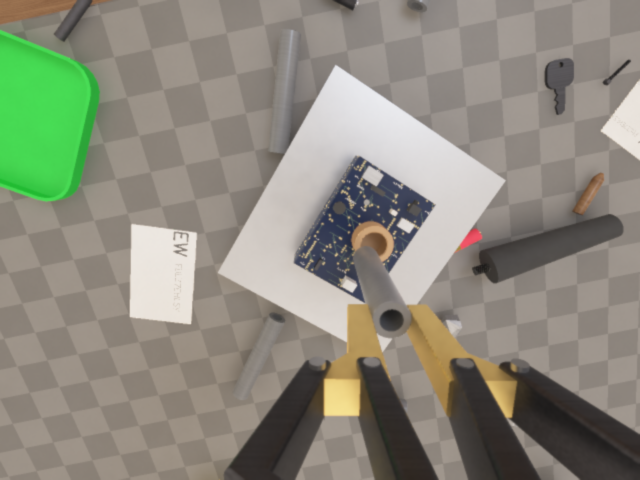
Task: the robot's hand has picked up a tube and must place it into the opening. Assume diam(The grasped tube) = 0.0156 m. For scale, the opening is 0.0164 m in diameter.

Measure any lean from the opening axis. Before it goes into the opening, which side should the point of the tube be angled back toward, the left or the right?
It should be angled back toward the left.

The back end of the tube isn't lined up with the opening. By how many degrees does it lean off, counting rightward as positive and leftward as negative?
-3°

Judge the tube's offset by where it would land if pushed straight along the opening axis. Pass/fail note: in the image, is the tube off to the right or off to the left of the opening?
Off to the left

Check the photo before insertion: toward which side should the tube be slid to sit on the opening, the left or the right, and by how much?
The right, 5.4 mm

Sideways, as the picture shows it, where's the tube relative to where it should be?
Too far left

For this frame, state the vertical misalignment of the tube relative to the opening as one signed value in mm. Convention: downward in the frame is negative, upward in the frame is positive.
-7.9 mm
